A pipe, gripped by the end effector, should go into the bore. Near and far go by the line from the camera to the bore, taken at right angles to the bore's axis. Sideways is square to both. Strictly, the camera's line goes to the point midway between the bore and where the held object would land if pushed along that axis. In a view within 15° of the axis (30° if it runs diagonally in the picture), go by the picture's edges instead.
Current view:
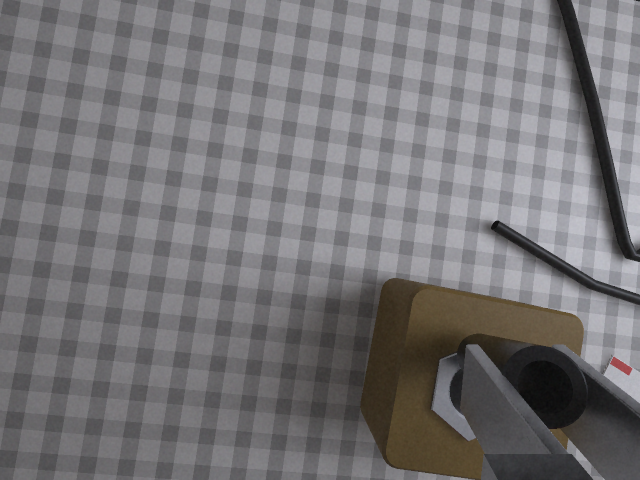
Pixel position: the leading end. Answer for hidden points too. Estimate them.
(481, 357)

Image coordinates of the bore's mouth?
(476, 391)

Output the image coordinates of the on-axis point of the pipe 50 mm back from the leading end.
(536, 383)

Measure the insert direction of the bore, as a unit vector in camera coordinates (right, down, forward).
[-0.11, 0.04, 0.99]

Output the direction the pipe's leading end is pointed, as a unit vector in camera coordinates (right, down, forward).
[0.19, 0.22, 0.96]

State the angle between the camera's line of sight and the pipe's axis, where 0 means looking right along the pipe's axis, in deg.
13°

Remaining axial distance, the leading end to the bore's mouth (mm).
4.3 mm

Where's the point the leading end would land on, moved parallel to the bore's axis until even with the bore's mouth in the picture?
(474, 353)

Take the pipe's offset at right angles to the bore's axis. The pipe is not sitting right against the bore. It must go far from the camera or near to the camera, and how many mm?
Far from the camera, by 7.9 mm.

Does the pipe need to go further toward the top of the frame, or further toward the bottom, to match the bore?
Further toward the bottom

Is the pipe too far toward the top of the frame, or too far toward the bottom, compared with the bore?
Too far toward the top

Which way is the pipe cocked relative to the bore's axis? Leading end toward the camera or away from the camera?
away

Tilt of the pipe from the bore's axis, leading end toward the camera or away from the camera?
away
